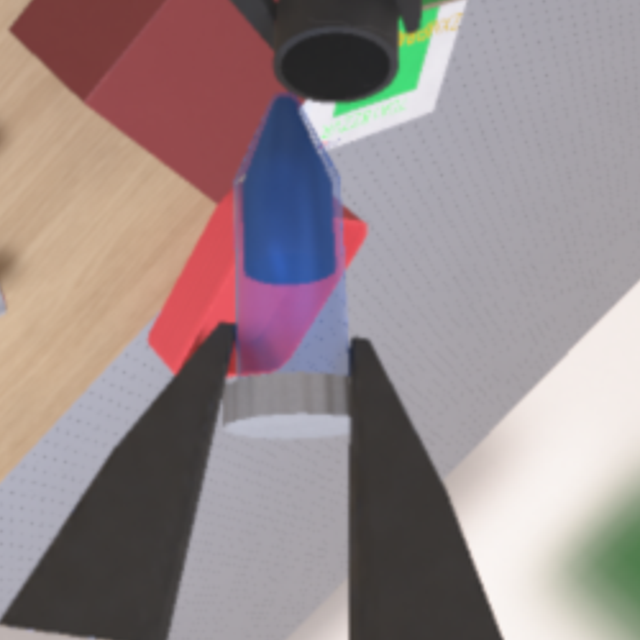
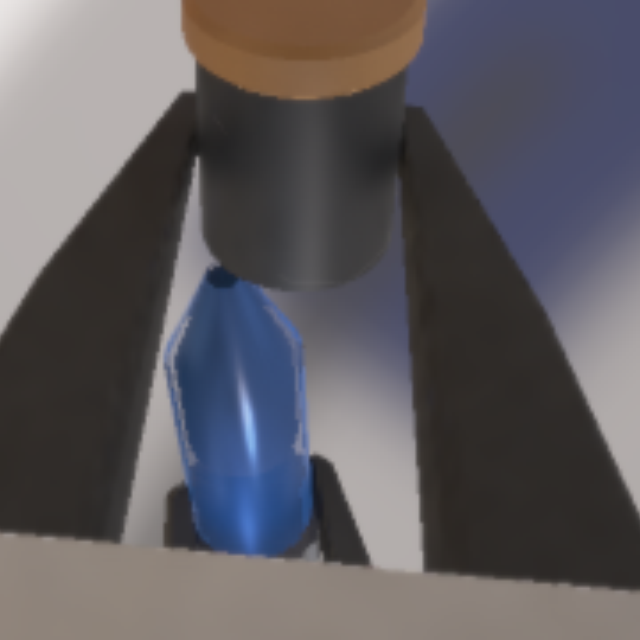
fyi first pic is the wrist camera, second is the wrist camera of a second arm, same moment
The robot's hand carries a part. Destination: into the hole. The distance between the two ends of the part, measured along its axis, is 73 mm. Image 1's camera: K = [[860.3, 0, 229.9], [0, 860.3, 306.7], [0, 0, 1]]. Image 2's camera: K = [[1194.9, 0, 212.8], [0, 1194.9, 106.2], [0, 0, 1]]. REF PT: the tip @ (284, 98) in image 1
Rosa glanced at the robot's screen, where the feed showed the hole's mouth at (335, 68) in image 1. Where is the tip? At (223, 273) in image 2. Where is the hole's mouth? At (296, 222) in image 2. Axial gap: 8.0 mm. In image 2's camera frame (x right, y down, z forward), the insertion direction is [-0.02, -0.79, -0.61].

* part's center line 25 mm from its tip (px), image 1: (287, 202)
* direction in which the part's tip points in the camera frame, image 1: [-0.01, -0.95, 0.30]
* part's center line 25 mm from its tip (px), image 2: (235, 374)
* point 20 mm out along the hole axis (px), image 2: (293, 316)
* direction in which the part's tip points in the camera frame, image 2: [-0.08, -0.74, -0.66]
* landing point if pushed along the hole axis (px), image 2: (222, 234)
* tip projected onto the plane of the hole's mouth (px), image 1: (286, 68)
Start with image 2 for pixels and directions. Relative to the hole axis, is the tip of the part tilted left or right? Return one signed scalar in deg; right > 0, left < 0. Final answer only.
-4
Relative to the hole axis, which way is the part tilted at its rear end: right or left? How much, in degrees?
4 degrees right
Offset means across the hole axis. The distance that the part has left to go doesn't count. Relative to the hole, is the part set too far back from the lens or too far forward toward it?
Too far forward toward the lens, 2.7 mm.
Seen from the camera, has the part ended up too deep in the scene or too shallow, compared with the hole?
Too shallow
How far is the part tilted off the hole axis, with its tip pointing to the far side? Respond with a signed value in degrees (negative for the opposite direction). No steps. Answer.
-4
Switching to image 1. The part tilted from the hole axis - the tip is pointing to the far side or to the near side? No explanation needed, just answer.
near side
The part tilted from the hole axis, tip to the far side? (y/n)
no
